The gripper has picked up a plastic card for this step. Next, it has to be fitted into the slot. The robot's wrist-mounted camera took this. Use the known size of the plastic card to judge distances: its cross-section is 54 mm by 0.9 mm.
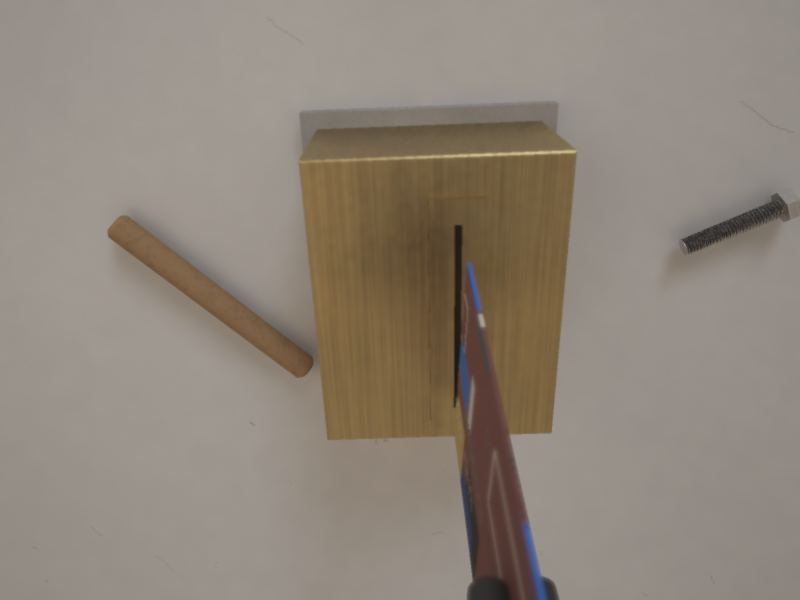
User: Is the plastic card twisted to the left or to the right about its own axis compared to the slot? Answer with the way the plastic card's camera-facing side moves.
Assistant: right

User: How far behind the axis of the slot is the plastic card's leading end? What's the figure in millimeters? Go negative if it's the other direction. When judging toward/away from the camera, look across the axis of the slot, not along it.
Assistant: 3.0

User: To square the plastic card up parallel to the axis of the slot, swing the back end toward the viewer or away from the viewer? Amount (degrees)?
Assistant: toward, 8 deg

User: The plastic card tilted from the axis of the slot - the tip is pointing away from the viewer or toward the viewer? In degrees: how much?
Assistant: toward, 8 deg
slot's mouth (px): (457, 322)
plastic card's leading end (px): (461, 354)
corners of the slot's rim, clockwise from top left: (454, 226), (462, 226), (460, 406), (453, 406)
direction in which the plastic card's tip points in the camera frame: [-0.01, -0.56, 0.83]
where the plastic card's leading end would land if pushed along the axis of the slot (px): (457, 332)
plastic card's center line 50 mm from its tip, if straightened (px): (488, 496)
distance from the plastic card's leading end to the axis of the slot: 3.1 mm
